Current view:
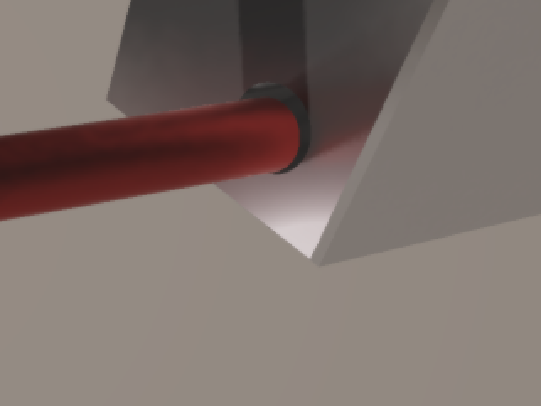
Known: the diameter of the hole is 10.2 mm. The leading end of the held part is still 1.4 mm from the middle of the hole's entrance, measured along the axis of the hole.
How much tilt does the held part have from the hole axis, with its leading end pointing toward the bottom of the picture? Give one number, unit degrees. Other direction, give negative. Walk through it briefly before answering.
Leading end at x=266, y=134
20 mm back along its center line: x=107, y=160
If it were straight, that would be at x=106, y=163
The difference has a component of 3.0 px toward the top of the picture
At about 9.81 px/mm, that's 3.0 / 9.81 = 0.3 mm
Its back end leans asin(0.3 / 20) = 1° that way, so its leading end points toward the bottom of the picture
Final answer: +1
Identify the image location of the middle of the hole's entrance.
x=270, y=128
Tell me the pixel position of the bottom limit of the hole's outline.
x=279, y=173
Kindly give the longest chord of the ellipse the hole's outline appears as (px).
93
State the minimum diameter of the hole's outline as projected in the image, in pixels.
76
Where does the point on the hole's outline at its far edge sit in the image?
x=234, y=134
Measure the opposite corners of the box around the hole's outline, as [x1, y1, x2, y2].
[233, 82, 311, 173]
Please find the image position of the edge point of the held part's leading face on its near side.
x=298, y=128
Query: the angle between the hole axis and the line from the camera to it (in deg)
45
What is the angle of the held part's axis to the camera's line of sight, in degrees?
45
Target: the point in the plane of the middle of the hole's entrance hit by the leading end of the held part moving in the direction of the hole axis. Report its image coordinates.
x=276, y=132
